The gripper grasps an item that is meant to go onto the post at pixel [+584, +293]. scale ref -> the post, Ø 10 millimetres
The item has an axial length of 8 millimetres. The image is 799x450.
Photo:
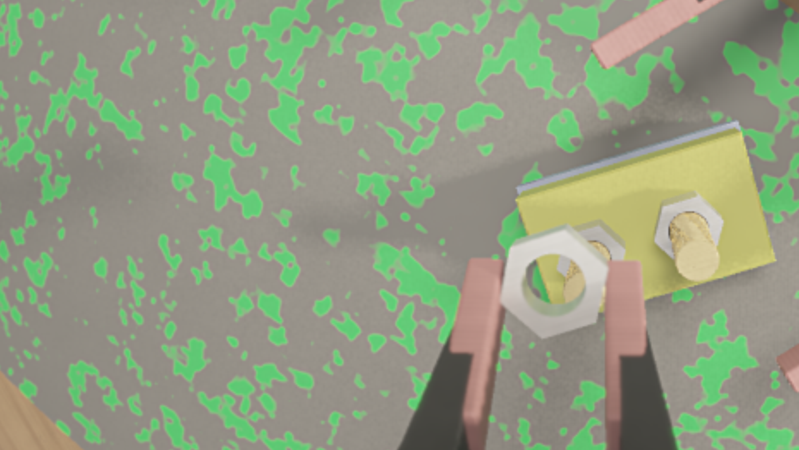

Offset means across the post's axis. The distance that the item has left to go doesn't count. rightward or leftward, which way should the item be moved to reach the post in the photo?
rightward
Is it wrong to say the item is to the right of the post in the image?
Yes
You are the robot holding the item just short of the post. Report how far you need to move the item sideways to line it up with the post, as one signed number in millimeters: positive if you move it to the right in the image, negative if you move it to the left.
+6.1 mm
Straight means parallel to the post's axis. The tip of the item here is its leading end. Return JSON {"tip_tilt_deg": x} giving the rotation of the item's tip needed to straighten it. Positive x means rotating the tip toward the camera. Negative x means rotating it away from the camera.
{"tip_tilt_deg": 7}
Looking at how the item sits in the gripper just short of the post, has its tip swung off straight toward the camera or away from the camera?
Its tip has swung 7° away from the camera.
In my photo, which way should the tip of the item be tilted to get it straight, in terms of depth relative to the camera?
Toward the camera
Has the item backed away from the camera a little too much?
No
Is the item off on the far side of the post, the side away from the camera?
No
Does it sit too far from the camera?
No.
